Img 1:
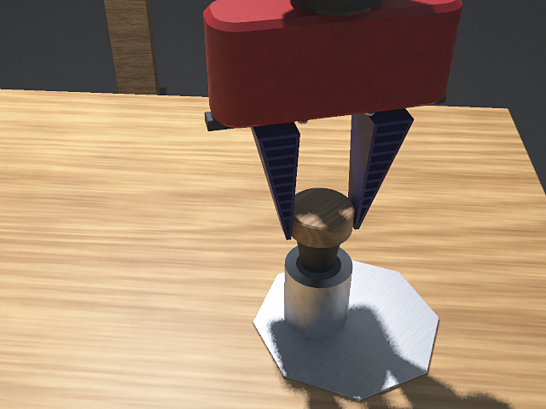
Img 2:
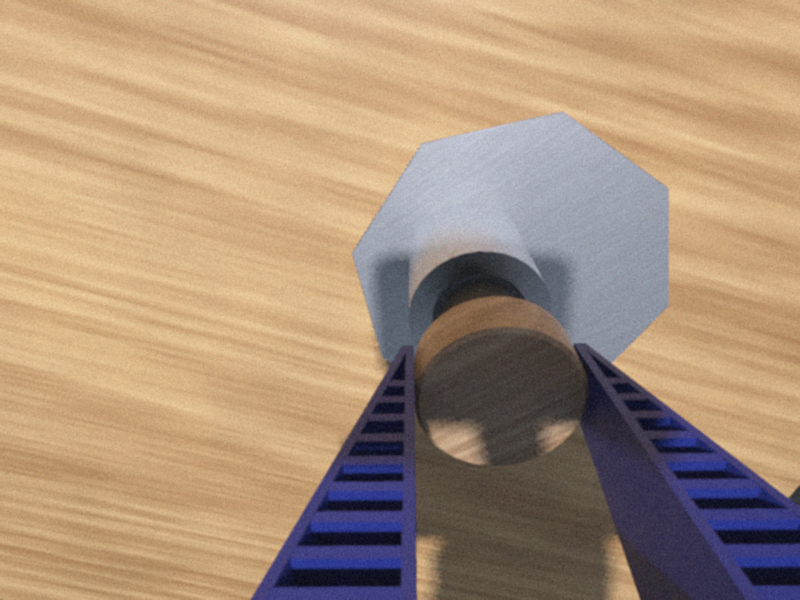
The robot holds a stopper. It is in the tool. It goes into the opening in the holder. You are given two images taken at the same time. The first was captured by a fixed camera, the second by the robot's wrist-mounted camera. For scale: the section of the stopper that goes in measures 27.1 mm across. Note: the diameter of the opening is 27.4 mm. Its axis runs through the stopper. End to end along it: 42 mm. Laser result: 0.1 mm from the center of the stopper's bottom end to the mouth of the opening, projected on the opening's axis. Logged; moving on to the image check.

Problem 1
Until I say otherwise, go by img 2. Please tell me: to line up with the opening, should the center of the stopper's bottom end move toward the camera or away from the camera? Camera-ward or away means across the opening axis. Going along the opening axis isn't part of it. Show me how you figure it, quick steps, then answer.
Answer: Img 2: leading end at x=479, y=310, opening at x=479, y=317
Img 1: leading end at x=317, y=261, opening at x=318, y=263
Let g be the gap along the axis, d the offset away from img 2's camera, and s the offset to the right in img 2
s ≈ 0.3 mm
In img 2 it looks -1.8 mm out along the axis: 0.5 g + 0.87 d = -1.8
In img 1 it looks 1.5 mm out along the axis: 0.73 g - 0.57 d + 0.38 s = 1.5
Solving: g = 0.2 mm, d = -2.2 mm
So: away
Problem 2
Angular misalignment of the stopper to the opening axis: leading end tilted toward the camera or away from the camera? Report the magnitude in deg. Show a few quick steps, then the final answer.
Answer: If it were straight, the stopper would be seen about 29° from end-on
It's seen about 29° from end-on
Its tail end leans 29 - 29 = 0°
So: 0°
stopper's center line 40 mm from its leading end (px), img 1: x=320, y=209
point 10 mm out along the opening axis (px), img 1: x=319, y=251
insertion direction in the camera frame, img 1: [0.00, 0.79, 0.62]
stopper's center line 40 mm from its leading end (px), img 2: x=499, y=397
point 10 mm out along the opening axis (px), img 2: x=483, y=335
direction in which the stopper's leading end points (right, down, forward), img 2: [0.02, -0.46, 0.89]
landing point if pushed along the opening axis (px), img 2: x=479, y=310
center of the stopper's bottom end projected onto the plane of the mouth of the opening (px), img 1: x=317, y=261
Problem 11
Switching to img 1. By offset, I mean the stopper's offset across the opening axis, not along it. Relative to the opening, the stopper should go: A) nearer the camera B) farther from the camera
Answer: A
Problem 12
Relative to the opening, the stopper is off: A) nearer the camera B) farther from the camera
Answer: B
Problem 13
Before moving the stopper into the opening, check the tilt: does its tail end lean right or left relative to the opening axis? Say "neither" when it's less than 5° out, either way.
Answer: neither
